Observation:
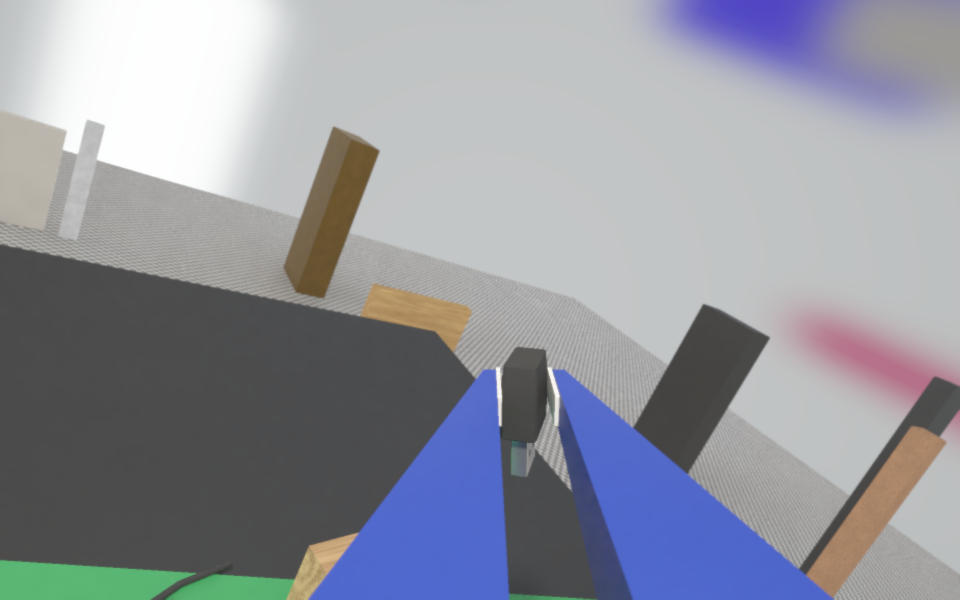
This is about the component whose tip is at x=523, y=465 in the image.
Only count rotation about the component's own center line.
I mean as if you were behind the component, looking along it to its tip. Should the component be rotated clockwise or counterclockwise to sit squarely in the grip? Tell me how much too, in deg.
16 degrees counterclockwise
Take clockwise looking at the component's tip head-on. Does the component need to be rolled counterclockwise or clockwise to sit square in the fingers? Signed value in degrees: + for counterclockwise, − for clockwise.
-16
